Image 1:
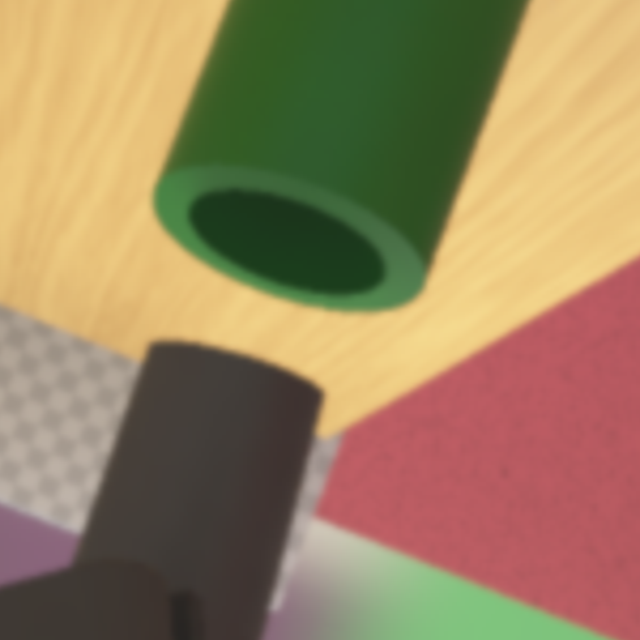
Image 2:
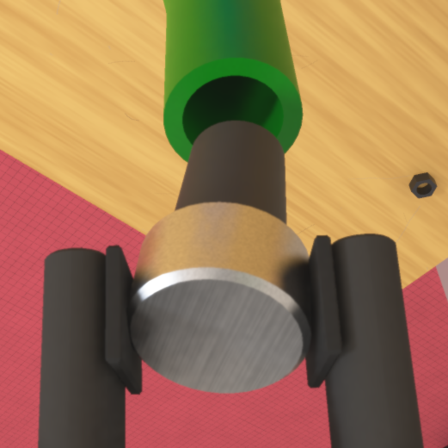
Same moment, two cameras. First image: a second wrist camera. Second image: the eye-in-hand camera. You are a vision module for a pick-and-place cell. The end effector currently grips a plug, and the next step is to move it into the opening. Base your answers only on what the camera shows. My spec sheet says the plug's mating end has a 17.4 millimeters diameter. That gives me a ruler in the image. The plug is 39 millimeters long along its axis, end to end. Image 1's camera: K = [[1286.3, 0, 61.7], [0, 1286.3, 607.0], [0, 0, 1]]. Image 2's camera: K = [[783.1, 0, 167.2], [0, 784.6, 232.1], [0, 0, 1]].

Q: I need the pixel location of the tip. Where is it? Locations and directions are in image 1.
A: (236, 371)
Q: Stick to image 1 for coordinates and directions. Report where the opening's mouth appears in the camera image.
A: (285, 245)
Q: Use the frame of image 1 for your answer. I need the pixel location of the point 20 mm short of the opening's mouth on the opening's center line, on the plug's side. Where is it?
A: (203, 458)
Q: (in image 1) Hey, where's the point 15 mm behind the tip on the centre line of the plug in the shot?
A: (184, 539)
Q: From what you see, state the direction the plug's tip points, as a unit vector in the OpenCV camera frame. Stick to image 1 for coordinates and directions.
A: [0.29, -0.96, -0.01]
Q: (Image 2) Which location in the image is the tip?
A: (237, 160)
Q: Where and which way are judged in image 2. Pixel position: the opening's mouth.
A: (232, 119)
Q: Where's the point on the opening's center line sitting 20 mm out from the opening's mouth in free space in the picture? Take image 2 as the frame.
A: (238, 190)
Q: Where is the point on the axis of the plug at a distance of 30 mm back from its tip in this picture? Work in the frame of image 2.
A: (221, 289)
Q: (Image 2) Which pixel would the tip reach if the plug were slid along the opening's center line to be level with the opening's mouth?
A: (233, 120)
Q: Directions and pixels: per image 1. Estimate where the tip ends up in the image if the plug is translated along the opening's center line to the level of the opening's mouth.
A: (284, 244)
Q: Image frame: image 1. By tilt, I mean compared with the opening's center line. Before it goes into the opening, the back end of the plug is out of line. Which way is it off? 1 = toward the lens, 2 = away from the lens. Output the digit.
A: 2
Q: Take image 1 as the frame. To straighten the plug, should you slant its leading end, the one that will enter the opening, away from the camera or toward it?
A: away
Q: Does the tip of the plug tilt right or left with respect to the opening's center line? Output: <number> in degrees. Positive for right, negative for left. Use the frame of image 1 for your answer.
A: -4
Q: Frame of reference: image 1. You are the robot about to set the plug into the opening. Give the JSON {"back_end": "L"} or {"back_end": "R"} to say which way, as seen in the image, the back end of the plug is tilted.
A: {"back_end": "R"}
